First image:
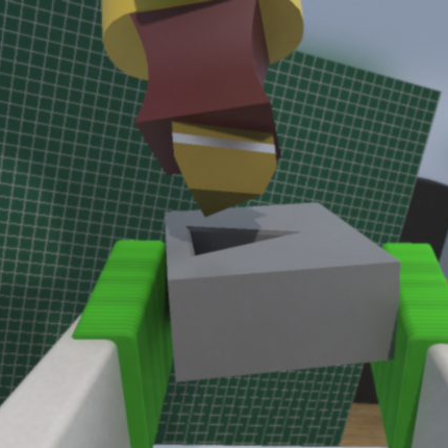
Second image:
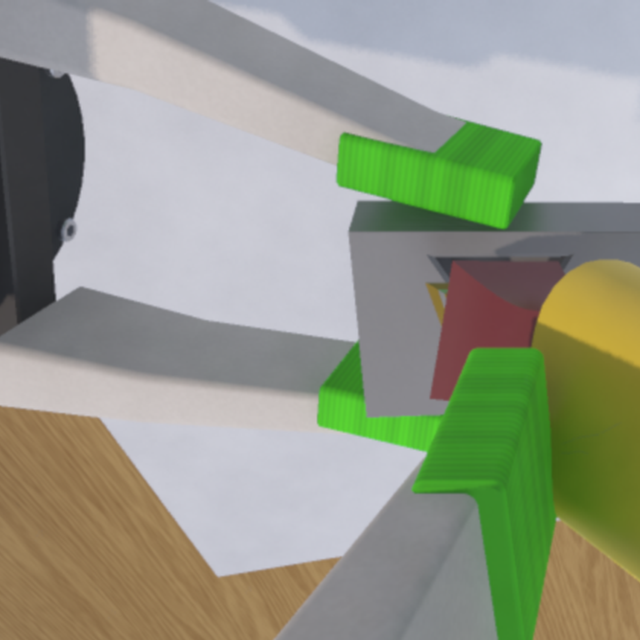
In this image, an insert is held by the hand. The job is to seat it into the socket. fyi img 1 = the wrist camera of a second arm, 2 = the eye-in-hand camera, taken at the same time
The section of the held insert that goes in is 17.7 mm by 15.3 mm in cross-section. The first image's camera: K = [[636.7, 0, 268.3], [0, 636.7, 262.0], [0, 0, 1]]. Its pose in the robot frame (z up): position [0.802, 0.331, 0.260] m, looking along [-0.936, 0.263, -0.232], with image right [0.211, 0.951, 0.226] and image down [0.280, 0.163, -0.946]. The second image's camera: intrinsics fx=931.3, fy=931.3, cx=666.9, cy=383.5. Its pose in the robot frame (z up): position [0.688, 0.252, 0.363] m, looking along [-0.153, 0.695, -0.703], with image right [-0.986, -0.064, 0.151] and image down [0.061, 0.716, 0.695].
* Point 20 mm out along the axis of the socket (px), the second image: [506, 345]
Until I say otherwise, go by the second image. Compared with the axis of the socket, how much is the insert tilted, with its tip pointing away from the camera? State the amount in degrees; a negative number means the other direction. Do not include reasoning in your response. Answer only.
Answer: -1.3
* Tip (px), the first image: [219, 200]
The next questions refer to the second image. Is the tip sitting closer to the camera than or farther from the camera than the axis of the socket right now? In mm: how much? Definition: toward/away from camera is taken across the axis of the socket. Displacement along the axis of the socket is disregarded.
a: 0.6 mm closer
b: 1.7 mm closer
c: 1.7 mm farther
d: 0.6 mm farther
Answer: b
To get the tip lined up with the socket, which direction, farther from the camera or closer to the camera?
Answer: Farther
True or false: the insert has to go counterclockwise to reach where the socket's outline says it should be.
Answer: True.
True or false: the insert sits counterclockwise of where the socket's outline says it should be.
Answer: False.
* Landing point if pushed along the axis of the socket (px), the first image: [221, 247]
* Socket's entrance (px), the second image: [501, 292]
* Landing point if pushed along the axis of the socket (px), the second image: [456, 284]
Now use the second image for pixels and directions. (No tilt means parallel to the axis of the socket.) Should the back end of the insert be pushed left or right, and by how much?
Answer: Left, 33.3°
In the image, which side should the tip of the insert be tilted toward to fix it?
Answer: Right
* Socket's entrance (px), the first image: [226, 237]
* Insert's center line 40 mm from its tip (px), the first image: [201, 2]
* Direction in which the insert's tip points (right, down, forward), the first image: [0.11, 0.95, -0.30]
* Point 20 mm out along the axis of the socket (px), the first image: [220, 124]
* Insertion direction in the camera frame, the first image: [0.03, 0.96, 0.27]
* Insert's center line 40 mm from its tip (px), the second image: [620, 406]
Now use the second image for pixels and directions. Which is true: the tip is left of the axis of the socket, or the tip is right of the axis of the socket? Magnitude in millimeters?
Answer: Left, 7.6 mm
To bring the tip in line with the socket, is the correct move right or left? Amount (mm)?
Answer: Right, 7.6 mm
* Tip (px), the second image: [456, 304]
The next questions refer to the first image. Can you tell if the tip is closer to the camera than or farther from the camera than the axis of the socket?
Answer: Closer
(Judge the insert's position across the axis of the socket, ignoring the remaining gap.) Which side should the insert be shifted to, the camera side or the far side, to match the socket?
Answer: The far side, 7.7 mm.
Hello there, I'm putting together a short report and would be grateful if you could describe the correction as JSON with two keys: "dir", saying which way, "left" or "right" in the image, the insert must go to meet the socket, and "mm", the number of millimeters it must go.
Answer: {"dir": "right", "mm": 1.0}
